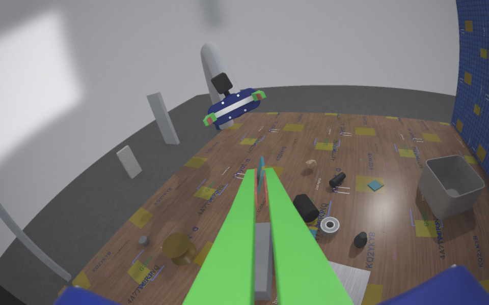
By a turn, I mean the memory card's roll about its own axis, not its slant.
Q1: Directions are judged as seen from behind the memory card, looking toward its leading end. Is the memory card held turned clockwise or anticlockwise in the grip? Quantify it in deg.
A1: clockwise, 16 deg
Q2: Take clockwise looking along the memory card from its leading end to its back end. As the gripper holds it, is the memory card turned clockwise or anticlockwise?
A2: anticlockwise
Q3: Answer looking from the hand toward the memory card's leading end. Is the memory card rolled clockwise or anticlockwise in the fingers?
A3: clockwise
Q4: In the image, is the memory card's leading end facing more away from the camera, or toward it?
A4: away
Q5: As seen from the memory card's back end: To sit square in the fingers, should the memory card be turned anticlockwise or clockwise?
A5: anticlockwise
